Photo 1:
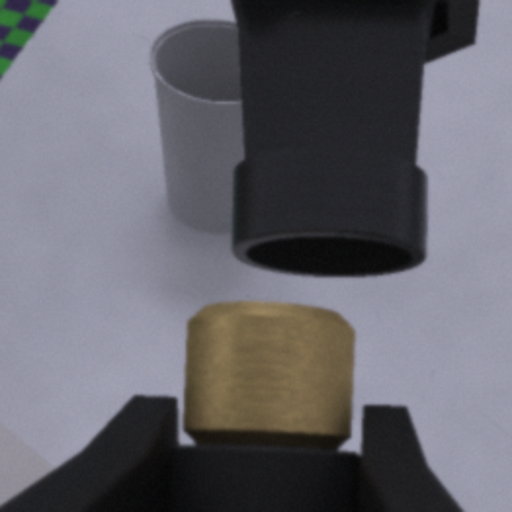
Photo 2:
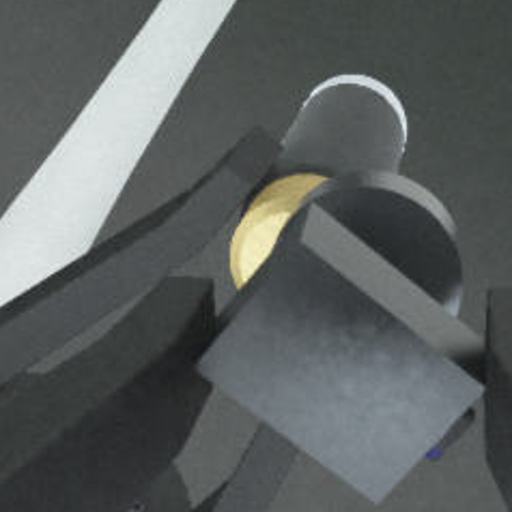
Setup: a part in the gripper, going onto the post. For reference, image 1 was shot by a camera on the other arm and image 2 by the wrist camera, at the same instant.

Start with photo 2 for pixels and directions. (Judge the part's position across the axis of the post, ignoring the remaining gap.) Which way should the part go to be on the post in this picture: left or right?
left
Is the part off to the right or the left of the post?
It's off to the right.
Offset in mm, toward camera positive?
8.5 mm
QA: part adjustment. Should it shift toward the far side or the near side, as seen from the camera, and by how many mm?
Far side, 8.5 mm
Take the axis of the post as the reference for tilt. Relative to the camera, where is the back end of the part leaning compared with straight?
Toward the camera
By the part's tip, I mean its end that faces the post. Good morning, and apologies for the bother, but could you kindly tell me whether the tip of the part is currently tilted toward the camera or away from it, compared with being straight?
Away
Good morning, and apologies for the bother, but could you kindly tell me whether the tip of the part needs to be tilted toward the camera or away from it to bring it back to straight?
Toward
